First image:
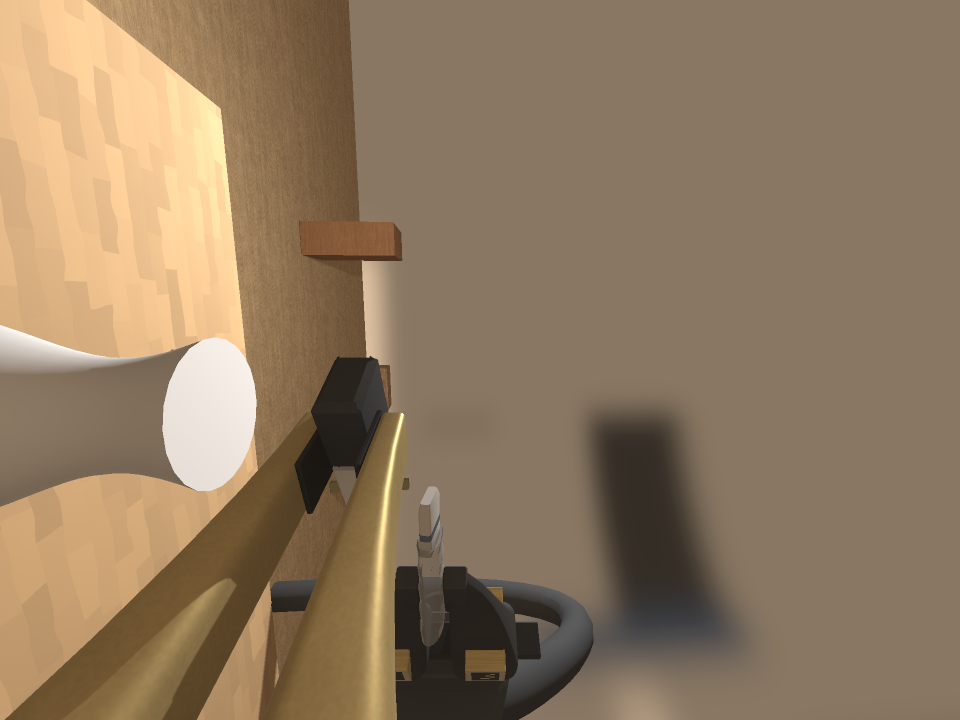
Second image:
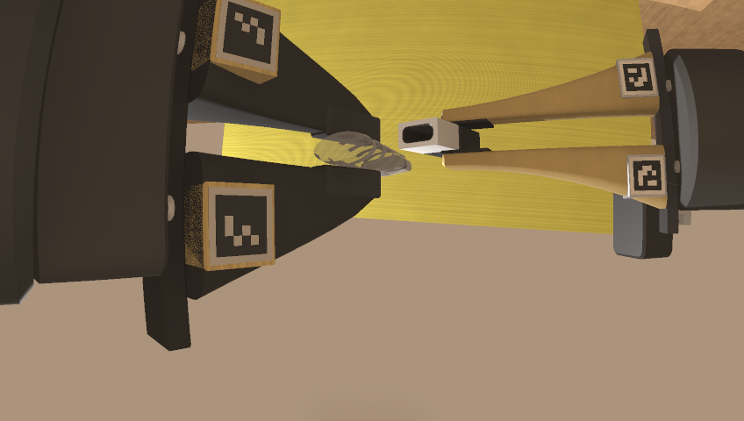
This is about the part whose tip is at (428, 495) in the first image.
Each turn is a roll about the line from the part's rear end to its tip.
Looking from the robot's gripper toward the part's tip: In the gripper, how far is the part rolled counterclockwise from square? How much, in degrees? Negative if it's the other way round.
+10
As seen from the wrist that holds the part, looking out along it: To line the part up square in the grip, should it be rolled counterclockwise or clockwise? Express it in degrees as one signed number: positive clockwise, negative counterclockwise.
+10
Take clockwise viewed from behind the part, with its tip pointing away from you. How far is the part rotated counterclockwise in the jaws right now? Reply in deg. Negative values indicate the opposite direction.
+10
